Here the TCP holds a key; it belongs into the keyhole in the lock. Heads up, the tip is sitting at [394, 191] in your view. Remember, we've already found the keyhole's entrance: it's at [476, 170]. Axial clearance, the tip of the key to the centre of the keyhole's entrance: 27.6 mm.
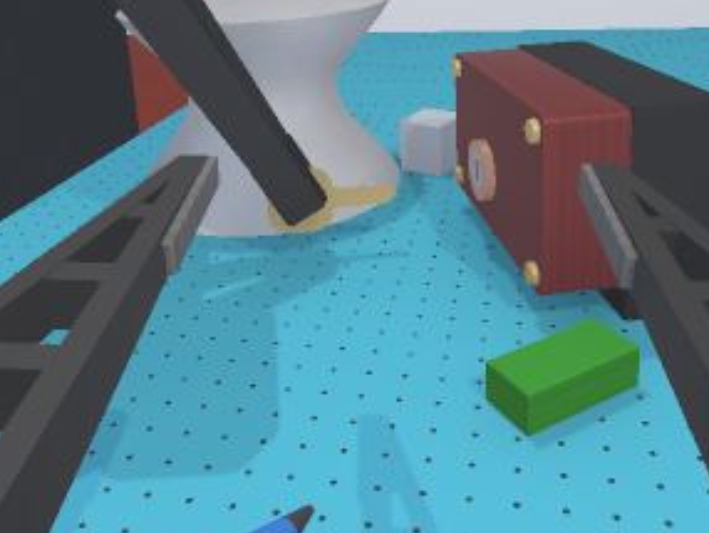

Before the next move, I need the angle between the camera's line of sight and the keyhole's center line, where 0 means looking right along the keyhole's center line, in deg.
75
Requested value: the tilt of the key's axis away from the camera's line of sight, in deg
82
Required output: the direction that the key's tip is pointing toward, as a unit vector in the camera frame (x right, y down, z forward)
[0.99, -0.08, 0.11]
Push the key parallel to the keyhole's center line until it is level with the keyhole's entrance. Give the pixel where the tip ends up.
[470, 183]
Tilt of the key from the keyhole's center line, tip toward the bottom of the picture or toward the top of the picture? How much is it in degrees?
0°
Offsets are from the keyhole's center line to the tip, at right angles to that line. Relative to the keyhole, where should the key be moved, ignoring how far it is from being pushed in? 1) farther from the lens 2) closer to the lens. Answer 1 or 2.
2
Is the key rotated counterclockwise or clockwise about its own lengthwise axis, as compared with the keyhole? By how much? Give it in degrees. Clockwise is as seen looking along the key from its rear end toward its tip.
Unclear from this view: probably between 38° clockwise and 18° counterclockwise. I'd look again from closer, or from another side.
